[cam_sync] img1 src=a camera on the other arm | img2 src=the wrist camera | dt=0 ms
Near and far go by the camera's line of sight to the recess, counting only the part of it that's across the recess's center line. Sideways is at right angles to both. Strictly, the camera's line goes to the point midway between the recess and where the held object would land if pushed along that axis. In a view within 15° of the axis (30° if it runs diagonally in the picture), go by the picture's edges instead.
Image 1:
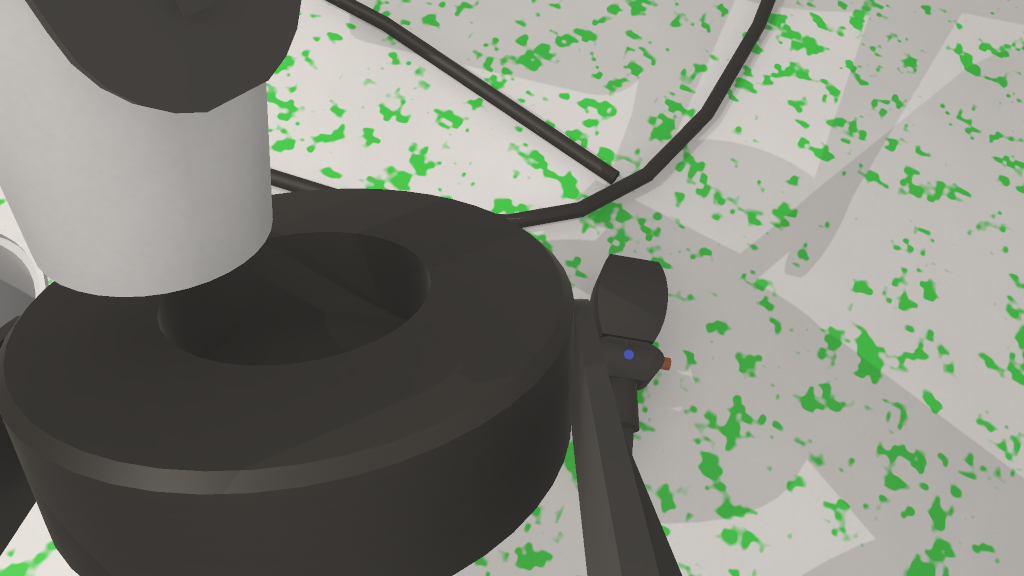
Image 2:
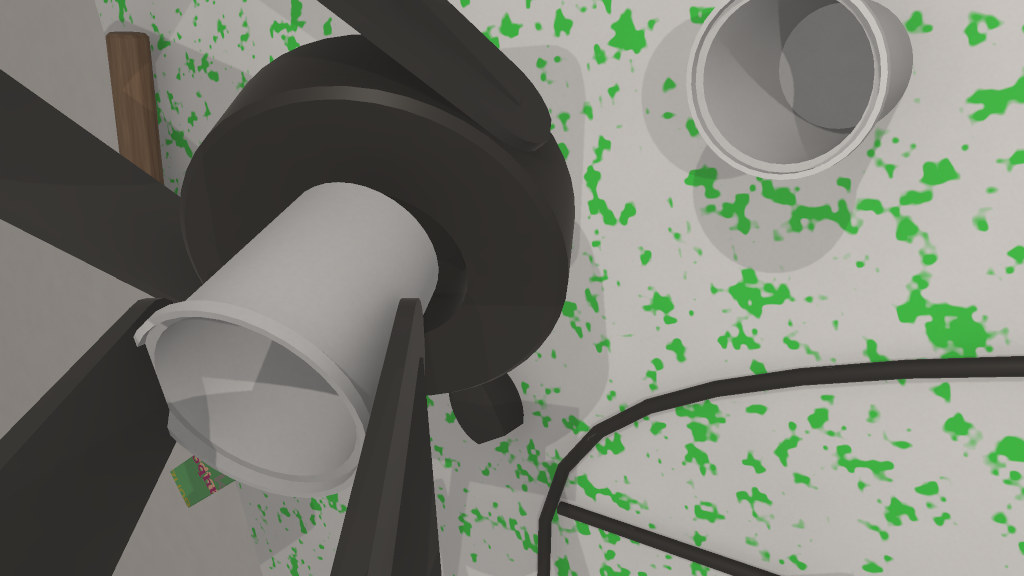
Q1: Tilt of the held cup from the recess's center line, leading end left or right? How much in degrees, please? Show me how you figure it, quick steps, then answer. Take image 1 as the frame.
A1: Leading end at (156, 226)
10 mm back along its center line: (139, 154)
If it were straight, that would be at (137, 149)
The difference has a component of 2.5 px right
At about 9.34 px/mm, that's 2.5 / 9.34 = 0.3 mm
Its tail end leans asin(0.3 / 10) = 2° that way, so its leading end points left
Answer: Left, 2°

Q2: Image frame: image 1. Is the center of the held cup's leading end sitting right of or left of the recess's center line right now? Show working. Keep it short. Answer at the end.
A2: Leading end at (156, 226), recess at (297, 289)
Gap along the axis ≈ 13.7 mm
Pushed straight in, it lands at (180, 322)
Its miss has a component of 121.2 px left
Scale that way ≈ 7.8 px/mm
Offset = 121.2 / 7.8 = 15.5 mm
Answer: Left

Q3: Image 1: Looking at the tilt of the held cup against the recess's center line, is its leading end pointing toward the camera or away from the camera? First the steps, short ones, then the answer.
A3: Leading end at (156, 226)
10 mm back along its center line: (139, 154)
If it were straight, that would be at (137, 149)
The difference has a component of 4.6 px toward the camera
At about 2.76 px/mm, that's 4.6 / 2.76 = 1.7 mm
Its tail end leans asin(1.7 / 10) = 10° that way, so its leading end points away from the camera
Answer: Away

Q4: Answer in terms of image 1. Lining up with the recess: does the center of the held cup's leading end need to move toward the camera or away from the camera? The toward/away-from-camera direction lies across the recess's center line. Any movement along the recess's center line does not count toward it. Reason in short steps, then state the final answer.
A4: Image 1: leading end at (156, 226), recess at (297, 289)
Image 2: leading end at (361, 253), recess at (373, 269)
Let g be the gap along the axis, d the offset away from image 1's camera, and s the offset to the right in image 1
s ≈ -15.5 mm
In image 1 it looks 10.2 mm out along the axis: 0.88 g + 0.47 d + 0.04 s = 10.2
In image 2 it looks -2.8 mm across the axis (right is positive): 1.0 d + 0.01 s = -2.8
Solving: g = 13.7 mm, d = -2.6 mm
Answer: Away
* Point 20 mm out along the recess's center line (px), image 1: (275, 152)
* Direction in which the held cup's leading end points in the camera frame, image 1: [-0.07, 0.79, 0.61]
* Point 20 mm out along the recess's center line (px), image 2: (345, 343)
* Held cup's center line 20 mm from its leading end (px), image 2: (306, 329)
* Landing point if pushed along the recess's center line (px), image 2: (381, 205)
